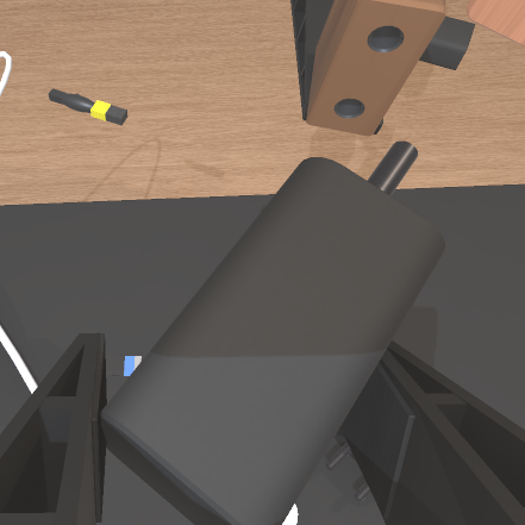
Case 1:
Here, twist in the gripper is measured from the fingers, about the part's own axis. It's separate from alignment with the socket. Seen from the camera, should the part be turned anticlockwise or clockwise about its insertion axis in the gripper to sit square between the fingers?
Anticlockwise

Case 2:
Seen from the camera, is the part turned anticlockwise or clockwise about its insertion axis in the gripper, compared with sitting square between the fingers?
Clockwise

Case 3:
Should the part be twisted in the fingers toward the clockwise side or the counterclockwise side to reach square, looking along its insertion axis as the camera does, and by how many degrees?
the counterclockwise side, 4 degrees

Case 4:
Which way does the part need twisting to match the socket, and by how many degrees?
Counterclockwise, 4°

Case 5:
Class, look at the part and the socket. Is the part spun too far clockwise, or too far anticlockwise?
clockwise

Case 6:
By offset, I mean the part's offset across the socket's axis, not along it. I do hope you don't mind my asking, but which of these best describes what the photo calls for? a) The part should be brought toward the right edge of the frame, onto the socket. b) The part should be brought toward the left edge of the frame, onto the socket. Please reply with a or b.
b

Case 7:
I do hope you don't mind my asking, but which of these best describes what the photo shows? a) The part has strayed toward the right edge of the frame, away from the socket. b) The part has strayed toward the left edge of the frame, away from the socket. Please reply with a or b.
a

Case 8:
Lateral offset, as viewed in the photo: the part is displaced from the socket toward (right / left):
Right

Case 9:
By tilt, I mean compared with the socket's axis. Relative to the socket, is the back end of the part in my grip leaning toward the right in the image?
No

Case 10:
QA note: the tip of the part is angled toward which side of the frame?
Right

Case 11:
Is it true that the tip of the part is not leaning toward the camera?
Yes

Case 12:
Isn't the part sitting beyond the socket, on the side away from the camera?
Yes
